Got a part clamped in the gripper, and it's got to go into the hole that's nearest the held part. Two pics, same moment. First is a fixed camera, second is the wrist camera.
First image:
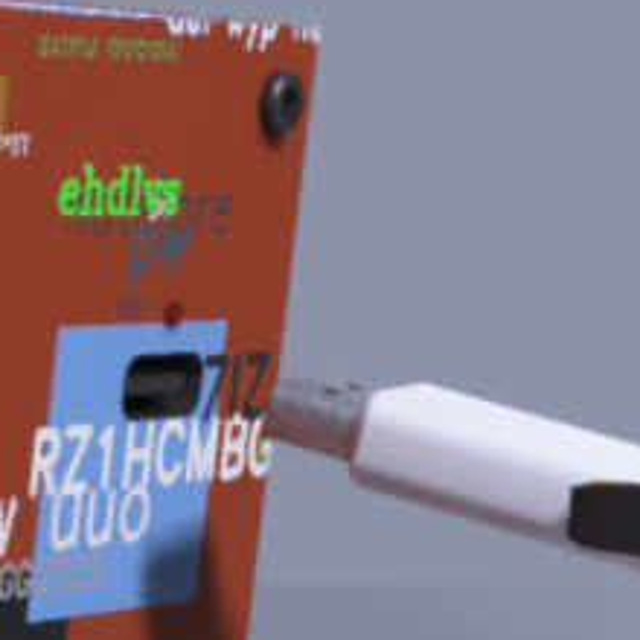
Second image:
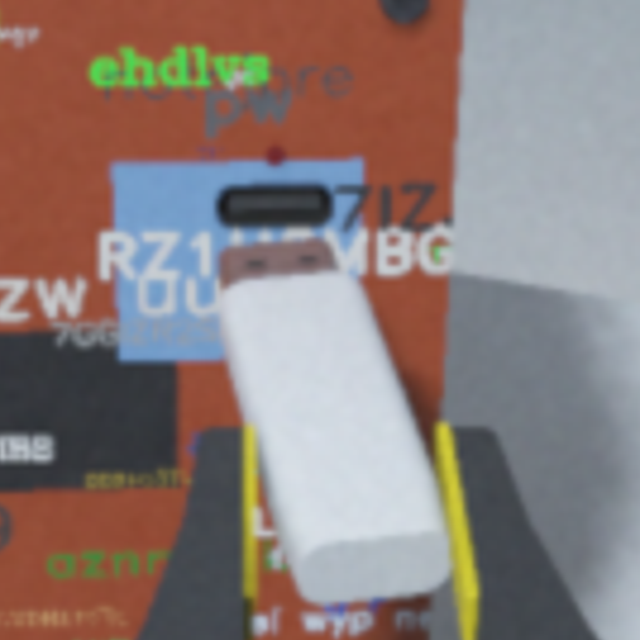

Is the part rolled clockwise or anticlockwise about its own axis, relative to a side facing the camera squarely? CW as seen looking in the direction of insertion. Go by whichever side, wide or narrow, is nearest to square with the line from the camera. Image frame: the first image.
Anticlockwise

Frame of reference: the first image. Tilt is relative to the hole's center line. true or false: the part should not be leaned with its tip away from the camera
false

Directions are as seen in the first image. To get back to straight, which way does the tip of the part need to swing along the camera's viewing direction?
Away from the camera

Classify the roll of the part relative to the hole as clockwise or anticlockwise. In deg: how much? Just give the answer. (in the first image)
0 degrees

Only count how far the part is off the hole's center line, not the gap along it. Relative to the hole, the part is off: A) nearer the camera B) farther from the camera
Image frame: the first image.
A

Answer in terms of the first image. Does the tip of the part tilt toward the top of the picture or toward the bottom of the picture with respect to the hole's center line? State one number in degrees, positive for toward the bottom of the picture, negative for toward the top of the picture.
-7

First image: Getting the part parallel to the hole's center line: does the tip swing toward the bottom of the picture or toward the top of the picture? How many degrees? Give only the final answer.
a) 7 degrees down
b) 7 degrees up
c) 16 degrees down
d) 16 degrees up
a
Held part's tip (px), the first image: (291, 404)
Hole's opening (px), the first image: (162, 386)
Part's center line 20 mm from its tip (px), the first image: (554, 483)
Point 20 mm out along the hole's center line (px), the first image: (407, 425)
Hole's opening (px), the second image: (275, 206)
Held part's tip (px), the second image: (273, 258)
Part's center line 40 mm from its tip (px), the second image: (376, 567)
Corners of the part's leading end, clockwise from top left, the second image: (215, 244), (332, 234), (330, 272), (215, 283)
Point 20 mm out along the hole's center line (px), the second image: (288, 308)
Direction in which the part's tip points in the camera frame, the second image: [-0.18, -0.62, 0.76]
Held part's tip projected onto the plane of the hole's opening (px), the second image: (266, 204)
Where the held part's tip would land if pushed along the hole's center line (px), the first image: (157, 383)

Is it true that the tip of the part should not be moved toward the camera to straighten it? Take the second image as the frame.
Yes

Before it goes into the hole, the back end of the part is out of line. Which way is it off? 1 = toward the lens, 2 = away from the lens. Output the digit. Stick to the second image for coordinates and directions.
2

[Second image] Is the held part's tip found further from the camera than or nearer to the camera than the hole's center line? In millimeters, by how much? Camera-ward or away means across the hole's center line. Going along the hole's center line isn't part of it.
Nearer, 0.3 mm

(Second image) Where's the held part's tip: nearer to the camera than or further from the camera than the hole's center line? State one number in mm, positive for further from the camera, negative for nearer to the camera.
-0.3
